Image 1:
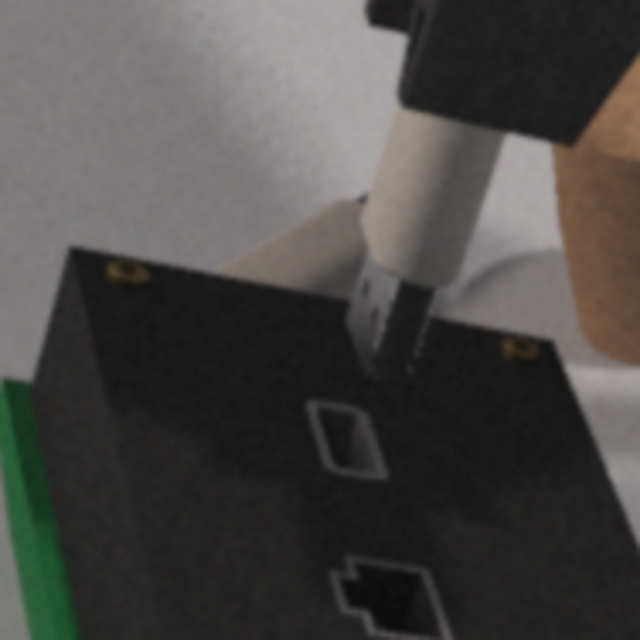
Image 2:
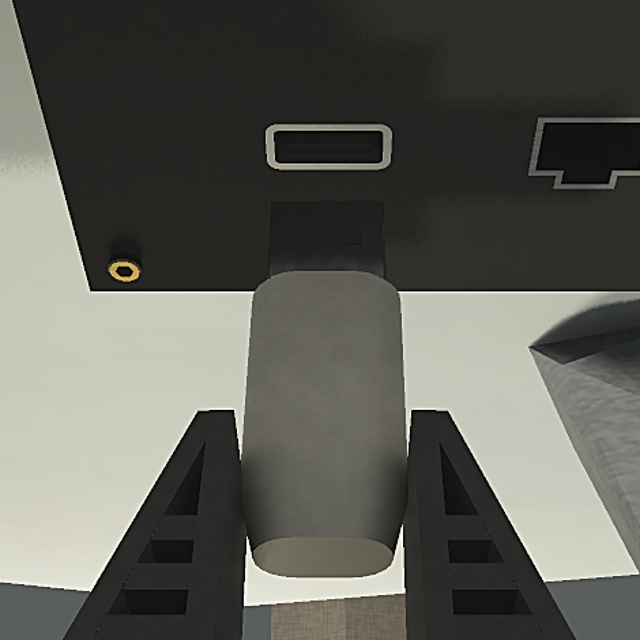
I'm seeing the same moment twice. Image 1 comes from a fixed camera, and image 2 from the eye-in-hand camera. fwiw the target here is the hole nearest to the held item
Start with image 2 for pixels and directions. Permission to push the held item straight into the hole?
Yes. It's lined up and straight, so slide it straight in.
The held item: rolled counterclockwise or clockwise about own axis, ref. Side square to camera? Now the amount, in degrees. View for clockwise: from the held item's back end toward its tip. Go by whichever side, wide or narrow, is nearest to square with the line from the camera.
counterclockwise, 1 degree
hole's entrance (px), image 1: (346, 440)
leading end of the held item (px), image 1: (375, 352)
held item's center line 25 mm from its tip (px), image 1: (444, 140)
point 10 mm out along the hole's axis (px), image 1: (372, 359)
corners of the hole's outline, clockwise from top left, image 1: (314, 405), (358, 413), (379, 475), (333, 467)
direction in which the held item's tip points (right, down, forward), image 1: [-0.37, 0.78, 0.50]
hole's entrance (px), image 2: (328, 147)
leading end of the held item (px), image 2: (327, 214)
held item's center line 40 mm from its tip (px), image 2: (323, 552)
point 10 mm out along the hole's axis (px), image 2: (328, 209)
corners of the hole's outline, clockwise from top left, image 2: (273, 130), (383, 130), (382, 163), (275, 163)
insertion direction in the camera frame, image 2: [0.00, -0.77, 0.64]
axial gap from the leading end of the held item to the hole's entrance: 10.8 mm
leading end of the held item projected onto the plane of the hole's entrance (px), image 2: (328, 146)
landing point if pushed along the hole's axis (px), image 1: (347, 440)
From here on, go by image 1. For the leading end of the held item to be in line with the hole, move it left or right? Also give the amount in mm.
left, 0.1 mm
